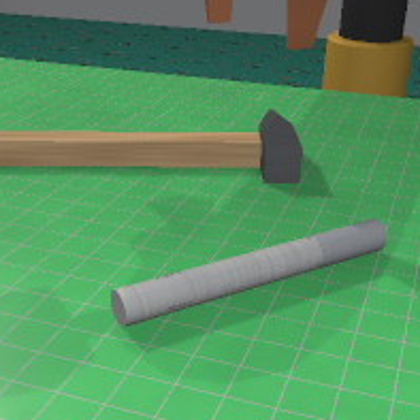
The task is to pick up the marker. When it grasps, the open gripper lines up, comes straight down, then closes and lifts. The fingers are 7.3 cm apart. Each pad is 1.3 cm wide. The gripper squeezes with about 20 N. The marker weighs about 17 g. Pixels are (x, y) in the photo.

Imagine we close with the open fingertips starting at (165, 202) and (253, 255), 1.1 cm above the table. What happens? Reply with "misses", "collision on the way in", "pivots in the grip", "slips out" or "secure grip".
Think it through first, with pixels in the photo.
Way in: a finger hits the marker at (247, 253).
Answer: collision on the way in
